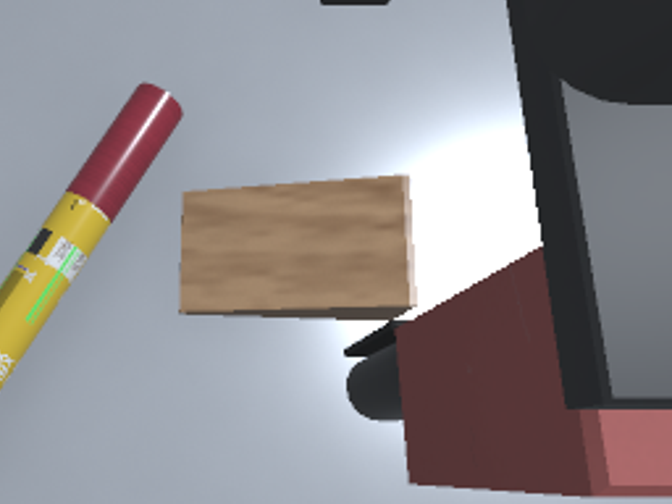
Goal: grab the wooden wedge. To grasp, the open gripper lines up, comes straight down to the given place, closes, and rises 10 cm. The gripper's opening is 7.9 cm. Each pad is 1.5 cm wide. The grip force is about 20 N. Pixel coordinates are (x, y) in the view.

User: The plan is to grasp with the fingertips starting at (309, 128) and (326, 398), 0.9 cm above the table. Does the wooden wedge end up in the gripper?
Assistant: Yes.
